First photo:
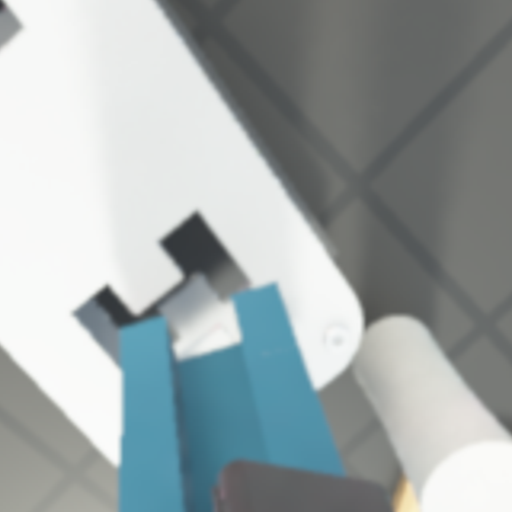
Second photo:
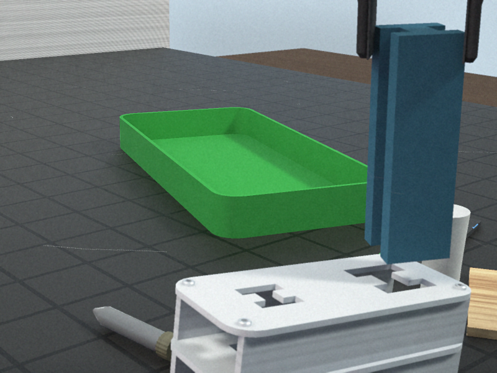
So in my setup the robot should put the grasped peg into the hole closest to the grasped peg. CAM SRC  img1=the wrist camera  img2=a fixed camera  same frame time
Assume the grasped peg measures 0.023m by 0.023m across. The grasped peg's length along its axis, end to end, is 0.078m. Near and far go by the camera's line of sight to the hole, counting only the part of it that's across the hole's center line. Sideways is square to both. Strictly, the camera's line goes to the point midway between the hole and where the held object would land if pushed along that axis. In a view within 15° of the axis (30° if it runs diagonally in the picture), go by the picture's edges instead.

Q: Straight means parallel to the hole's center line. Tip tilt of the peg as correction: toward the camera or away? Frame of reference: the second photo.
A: As correction, the tip should be tilted 7° toward the camera.
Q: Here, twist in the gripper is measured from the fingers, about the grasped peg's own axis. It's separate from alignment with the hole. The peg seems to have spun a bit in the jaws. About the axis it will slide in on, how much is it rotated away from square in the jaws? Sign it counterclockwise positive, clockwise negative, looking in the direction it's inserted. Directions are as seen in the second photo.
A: 28°
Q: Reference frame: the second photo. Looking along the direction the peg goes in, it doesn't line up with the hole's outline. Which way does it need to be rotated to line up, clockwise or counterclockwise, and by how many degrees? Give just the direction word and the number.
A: counterclockwise 21
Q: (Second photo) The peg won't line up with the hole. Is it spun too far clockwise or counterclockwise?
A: It's spun 21° too far clockwise.
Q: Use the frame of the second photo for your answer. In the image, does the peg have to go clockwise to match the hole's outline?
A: No.
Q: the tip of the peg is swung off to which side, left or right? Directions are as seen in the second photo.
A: right
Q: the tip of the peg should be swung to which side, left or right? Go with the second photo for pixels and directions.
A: left
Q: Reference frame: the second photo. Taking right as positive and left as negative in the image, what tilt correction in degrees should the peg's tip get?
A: -5°
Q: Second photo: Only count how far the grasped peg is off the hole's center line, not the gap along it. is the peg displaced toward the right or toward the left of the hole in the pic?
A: toward the right
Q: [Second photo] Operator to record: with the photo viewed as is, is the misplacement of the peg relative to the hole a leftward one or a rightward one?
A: Rightward
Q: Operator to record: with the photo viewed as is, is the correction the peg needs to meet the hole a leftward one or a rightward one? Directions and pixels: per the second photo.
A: Leftward
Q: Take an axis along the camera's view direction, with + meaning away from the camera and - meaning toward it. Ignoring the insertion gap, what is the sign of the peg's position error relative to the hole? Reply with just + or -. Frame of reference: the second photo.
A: +
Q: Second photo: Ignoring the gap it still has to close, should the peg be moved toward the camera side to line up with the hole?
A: Yes
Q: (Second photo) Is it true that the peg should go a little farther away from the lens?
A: No
